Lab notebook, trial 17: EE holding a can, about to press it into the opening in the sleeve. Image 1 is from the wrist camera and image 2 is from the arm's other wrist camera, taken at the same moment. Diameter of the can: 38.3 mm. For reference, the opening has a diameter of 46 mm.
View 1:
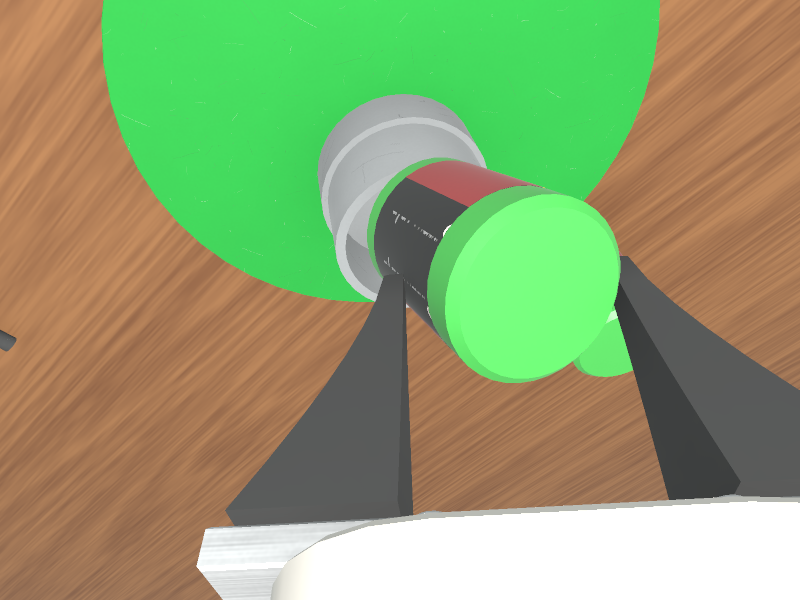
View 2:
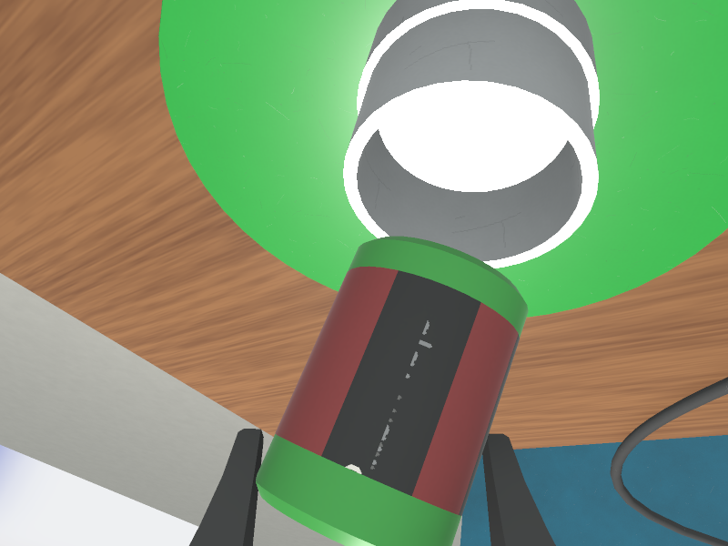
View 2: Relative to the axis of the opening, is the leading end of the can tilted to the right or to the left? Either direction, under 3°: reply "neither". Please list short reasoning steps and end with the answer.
Leading end at [442, 277]
50 mm back along its center line: [351, 510]
If it were straight, that would be at [411, 521]
The difference has a component of 66.6 px to the left
At about 5.75 px/mm, that's 66.6 / 5.75 = 11.6 mm
Its rear end leans asin(11.6 / 50) = 13° that way, so its leading end points to the right
So: right
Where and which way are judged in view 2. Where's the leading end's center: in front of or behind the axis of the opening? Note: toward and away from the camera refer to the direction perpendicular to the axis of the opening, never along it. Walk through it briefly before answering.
View 2: leading end at [442, 277], opening at [464, 191]
View 1: leading end at [433, 229], opening at [422, 243]
Let g be the gap along the axis, d the offset away from view 2's camera, and s the offset to the right in view 2
s ≈ -2.6 mm
In view 2 it looks 18.6 mm out along the axis: 0.68 g + 0.73 d + 0.01 s = 18.6
In view 1 it looks -2.5 mm out along the axis: 0.62 g - 0.78 d - 0.08 s = -2.5
Solving: g = 12.8 mm, d = 13.6 mm
So: behind
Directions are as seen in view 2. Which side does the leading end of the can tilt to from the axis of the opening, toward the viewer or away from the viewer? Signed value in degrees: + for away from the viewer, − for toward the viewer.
-17
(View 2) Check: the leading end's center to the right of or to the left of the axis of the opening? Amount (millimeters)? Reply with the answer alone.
left, 2.6 mm
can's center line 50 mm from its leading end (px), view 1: [532, 291]
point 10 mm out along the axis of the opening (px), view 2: [460, 226]
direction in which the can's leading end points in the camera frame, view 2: [0.38, -0.88, 0.30]
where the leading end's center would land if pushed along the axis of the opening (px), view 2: [447, 233]
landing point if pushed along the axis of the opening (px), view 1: [423, 203]
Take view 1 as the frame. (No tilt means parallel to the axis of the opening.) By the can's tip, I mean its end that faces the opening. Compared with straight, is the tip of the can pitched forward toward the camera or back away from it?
The tip is pitched back away from the camera.
